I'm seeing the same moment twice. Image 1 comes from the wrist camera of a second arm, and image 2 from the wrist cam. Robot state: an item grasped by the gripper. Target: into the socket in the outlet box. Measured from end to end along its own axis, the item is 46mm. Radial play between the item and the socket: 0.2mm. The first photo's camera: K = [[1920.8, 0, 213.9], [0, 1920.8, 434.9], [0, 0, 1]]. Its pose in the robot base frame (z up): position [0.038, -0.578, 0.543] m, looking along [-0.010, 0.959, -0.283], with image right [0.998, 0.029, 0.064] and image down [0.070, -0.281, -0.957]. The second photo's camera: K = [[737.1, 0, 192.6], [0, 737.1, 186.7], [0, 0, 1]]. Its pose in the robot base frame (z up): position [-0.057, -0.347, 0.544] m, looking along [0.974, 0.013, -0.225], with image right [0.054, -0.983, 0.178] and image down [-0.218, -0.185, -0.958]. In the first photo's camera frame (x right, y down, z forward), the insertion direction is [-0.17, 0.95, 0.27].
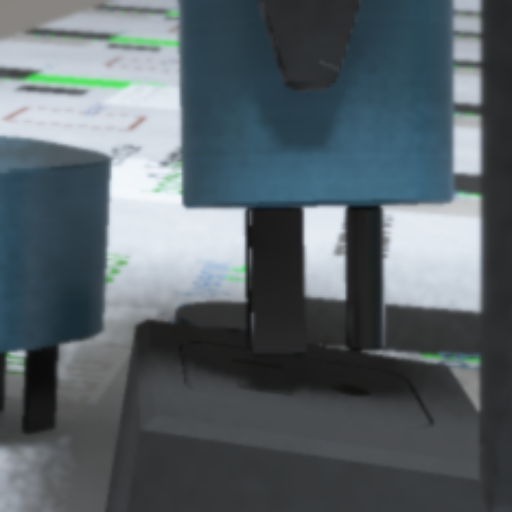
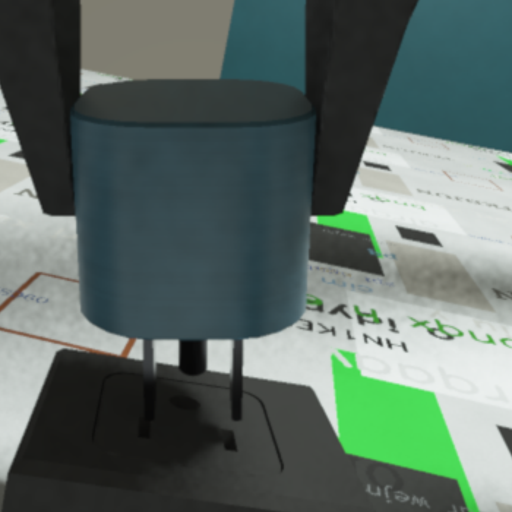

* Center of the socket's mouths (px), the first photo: [302, 382]
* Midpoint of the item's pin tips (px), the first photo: [317, 351]
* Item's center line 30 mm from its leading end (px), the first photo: [314, 101]
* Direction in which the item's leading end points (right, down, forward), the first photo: [0.02, 0.99, 0.11]
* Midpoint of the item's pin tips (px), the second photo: [193, 390]
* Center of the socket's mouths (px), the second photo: [186, 418]
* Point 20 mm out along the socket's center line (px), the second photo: [208, 295]
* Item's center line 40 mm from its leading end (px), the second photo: [193, 141]
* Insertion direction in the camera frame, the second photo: [-0.17, 0.98, 0.12]
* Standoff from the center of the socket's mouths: 4.3 mm
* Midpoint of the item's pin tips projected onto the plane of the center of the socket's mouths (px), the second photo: [188, 416]
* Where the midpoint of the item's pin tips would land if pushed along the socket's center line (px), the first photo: [311, 384]
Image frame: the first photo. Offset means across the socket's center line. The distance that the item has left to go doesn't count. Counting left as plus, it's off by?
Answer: -1.0 mm
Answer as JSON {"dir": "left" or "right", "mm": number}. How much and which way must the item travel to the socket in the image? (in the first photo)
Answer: {"dir": "left", "mm": 1.0}
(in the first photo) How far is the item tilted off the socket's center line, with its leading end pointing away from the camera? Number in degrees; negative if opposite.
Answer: -9
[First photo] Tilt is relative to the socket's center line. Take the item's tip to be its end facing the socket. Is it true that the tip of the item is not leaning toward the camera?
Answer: No
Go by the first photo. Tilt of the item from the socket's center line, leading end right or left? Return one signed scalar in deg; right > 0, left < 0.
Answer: 12
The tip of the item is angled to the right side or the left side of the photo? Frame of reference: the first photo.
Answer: It is angled to the right side.
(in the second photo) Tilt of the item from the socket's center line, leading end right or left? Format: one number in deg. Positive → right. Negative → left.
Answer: 9
